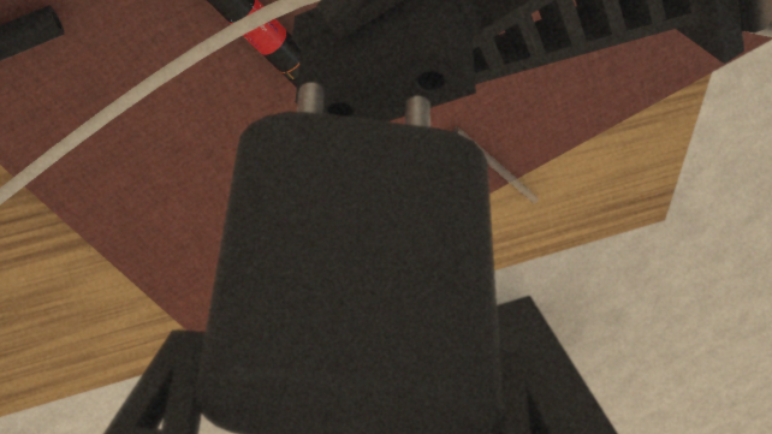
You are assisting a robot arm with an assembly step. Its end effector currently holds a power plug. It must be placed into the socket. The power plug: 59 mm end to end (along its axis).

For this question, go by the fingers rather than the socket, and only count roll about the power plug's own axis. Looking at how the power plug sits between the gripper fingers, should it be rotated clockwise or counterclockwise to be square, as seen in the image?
Counterclockwise
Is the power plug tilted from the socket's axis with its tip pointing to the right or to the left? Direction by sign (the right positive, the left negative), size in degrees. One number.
1
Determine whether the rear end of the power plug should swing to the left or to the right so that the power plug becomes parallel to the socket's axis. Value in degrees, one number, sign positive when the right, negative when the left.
1
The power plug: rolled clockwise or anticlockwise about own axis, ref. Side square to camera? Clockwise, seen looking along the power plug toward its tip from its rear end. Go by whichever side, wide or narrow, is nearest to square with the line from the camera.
clockwise
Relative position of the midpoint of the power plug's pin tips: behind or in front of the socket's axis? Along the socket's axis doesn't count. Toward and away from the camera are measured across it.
in front
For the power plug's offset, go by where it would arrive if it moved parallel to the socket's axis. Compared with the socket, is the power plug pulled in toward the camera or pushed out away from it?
Pulled in
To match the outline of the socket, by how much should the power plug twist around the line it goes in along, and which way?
Anticlockwise, 36°.
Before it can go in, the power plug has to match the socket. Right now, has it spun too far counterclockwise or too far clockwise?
clockwise
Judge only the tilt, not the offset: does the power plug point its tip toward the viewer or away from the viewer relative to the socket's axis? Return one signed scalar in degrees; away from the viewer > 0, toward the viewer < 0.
-1
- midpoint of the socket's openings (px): (384, 97)
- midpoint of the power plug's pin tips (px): (365, 95)
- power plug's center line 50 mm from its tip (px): (350, 358)
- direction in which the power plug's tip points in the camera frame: [0.05, -0.81, 0.59]
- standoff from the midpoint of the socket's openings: 5 mm
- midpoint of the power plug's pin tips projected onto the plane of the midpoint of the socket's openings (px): (366, 74)
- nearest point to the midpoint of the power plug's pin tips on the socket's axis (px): (384, 118)
